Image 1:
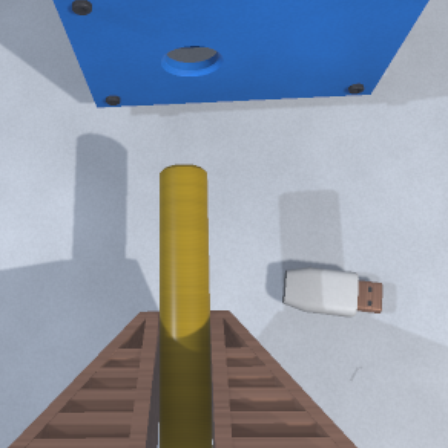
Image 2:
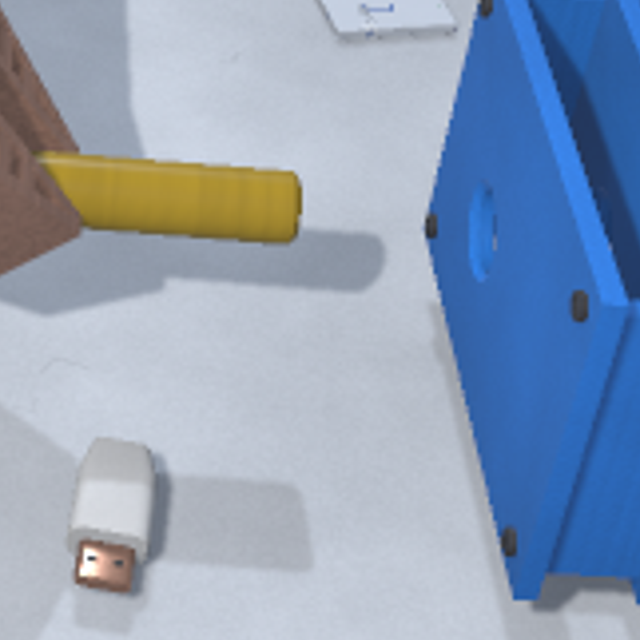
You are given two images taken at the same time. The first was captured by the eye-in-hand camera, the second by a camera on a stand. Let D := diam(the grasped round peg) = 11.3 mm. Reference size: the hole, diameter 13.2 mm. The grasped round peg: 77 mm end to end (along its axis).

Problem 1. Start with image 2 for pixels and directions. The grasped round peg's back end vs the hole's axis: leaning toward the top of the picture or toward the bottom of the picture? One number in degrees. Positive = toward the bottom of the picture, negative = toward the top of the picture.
-1

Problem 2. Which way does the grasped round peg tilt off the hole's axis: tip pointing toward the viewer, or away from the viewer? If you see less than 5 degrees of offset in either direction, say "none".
none

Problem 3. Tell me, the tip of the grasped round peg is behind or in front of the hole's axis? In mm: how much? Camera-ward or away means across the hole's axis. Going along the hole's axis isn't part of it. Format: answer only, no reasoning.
behind, 2.9 mm

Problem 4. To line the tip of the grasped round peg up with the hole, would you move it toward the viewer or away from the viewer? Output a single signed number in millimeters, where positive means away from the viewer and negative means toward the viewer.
-2.9

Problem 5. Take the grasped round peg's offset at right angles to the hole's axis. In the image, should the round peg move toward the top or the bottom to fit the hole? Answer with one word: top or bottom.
bottom

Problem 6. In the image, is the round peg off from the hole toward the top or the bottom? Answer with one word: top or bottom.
top
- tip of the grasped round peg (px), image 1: [183, 170]
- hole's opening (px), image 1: [192, 62]
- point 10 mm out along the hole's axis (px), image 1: [193, 99]
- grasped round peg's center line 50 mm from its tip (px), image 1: [185, 390]
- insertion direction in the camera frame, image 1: [-0.04, -0.97, 0.25]
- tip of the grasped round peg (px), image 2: [296, 208]
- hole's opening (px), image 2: [481, 230]
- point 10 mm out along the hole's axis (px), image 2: [416, 226]
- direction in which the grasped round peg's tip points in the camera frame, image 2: [1.00, 0.08, 0.01]
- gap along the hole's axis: 27.9 mm
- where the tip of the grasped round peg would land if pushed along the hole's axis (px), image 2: [477, 219]
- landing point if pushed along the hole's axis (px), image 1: [179, 64]

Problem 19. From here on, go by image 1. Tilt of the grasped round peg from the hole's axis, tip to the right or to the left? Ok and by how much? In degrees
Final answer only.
right, 2 degrees

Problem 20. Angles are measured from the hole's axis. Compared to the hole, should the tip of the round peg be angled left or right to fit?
Left.
